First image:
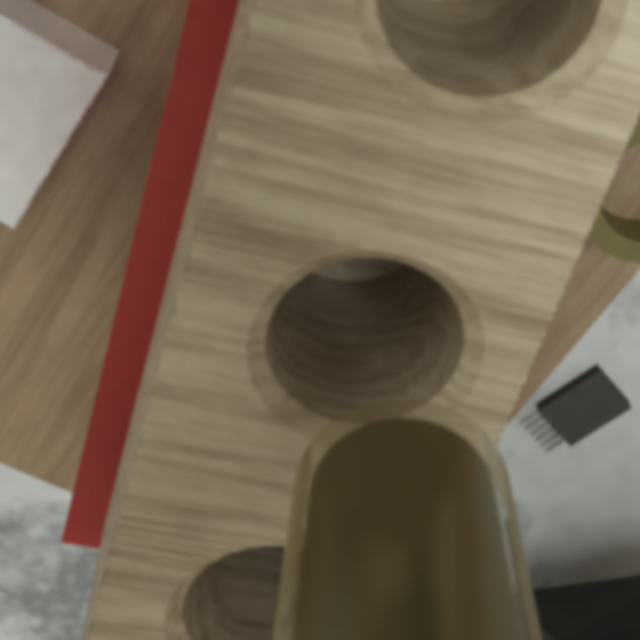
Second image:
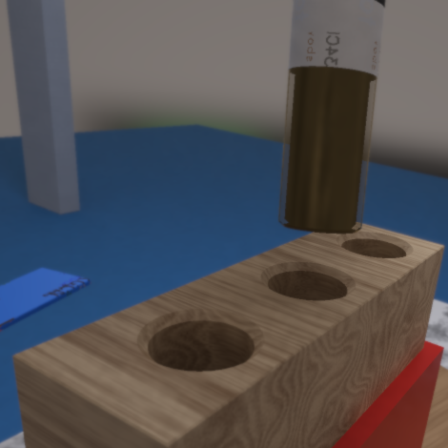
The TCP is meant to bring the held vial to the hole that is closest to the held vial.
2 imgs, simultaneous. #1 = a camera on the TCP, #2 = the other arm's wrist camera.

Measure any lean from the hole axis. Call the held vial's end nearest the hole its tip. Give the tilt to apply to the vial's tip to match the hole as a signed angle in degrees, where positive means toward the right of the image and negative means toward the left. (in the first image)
-2.8°
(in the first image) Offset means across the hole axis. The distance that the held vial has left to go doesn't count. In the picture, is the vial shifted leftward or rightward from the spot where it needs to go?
It's shifted rightward.
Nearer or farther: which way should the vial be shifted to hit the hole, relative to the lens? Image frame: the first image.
Nearer
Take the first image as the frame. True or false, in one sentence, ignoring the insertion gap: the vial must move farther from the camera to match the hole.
False, it must not move farther from the camera.
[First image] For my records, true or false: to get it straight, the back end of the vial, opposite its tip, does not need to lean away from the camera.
False
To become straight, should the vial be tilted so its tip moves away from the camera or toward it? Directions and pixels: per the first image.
It should be tilted so its tip moves toward the camera.
